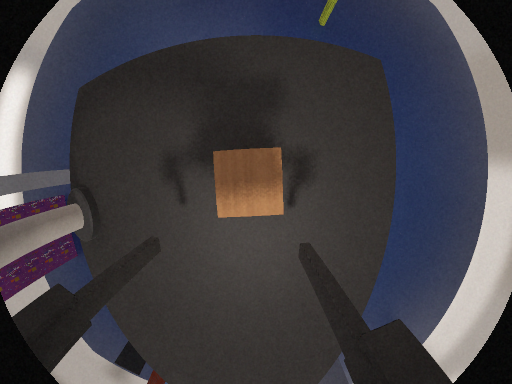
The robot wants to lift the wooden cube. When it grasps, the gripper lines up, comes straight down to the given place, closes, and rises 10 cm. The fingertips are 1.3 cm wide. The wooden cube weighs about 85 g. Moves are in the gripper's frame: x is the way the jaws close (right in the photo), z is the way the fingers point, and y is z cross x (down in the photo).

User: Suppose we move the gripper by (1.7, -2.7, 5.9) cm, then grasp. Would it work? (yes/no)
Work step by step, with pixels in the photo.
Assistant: Open fingertips: (199, 198) and (302, 199)
Their height above the table: 1.3 cm
Way in: clear.
The fingers overlap it by 3.9 cm from their tips.
Width at the pads: 5.2 cm
Once gripped, the pads press on it head-on.
Weight: about 85 g
Center of mass: (249, 180), 2.2 cm horizontally from the middle of where it's gripped
The pads can hold that.
Answer: yes

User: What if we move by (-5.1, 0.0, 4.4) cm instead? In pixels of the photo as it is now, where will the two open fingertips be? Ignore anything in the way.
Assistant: (142, 222) and (235, 229)

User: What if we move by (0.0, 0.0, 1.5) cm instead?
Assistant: (168, 237) and (294, 241)

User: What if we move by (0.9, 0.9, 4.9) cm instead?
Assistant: (191, 233) and (294, 235)

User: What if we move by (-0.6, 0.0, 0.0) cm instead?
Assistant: (154, 243) and (290, 250)
